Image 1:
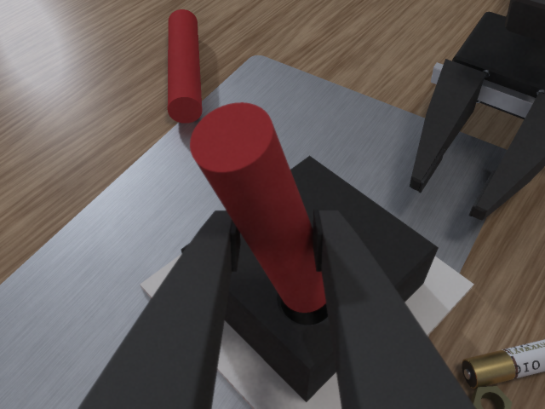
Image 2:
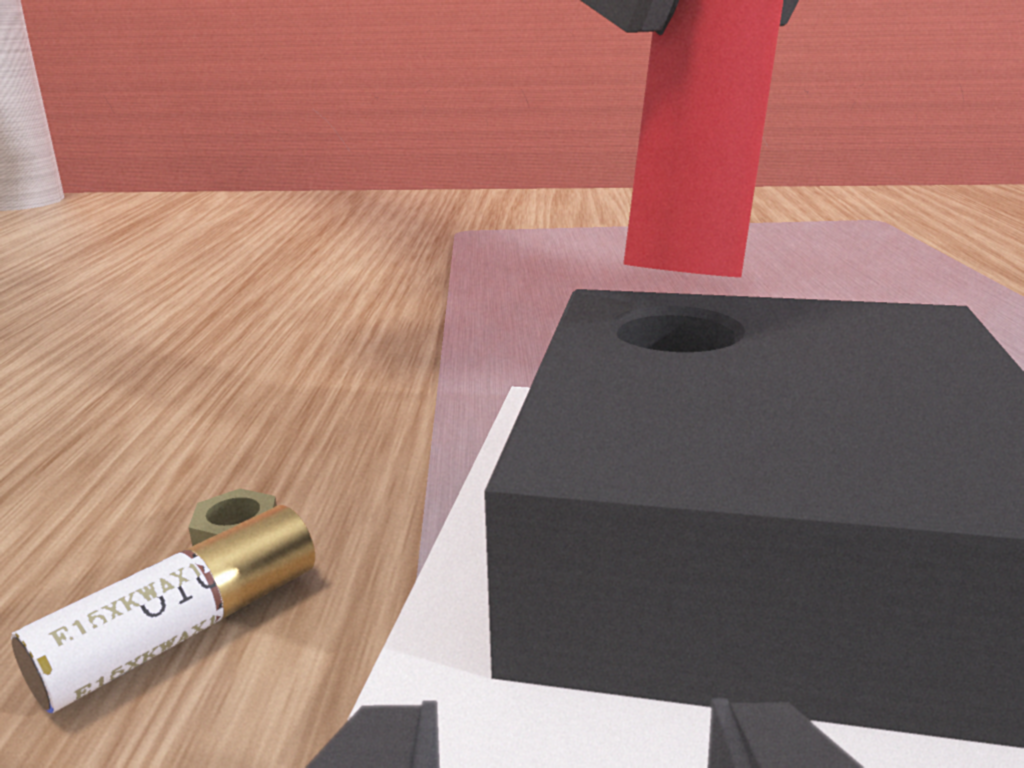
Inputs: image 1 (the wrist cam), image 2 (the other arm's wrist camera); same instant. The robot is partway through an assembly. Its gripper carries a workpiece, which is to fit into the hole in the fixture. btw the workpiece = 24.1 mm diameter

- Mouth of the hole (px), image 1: [307, 298]
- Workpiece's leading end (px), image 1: [306, 286]
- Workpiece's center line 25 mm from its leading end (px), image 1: [294, 263]
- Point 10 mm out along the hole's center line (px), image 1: [308, 288]
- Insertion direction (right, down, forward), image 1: [0.01, 0.63, 0.78]
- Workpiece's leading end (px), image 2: [681, 270]
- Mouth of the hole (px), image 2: [676, 327]
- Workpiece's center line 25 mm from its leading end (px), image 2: [698, 145]
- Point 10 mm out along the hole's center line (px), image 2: [679, 281]
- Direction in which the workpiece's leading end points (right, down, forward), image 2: [-0.10, 0.98, 0.18]
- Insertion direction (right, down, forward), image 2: [0.02, 0.91, 0.41]
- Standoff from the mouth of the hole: 12.0 mm
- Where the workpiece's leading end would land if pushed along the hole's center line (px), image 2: [678, 325]
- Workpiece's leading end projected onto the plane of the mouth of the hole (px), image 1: [304, 299]
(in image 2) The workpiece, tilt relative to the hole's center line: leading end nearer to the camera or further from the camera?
Nearer
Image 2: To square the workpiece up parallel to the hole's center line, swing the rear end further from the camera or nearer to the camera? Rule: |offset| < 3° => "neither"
Nearer
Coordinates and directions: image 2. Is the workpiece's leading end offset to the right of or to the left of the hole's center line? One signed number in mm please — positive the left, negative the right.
-0.3
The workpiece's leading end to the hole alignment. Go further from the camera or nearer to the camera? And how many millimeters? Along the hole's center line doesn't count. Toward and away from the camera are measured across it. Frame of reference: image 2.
1.1 mm nearer
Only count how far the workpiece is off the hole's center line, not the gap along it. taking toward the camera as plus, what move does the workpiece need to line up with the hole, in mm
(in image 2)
+1.1 mm
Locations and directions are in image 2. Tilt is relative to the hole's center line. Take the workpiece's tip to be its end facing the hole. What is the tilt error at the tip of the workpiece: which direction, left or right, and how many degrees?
Left, 4°
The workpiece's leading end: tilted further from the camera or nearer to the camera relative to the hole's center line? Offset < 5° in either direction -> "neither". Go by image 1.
Further
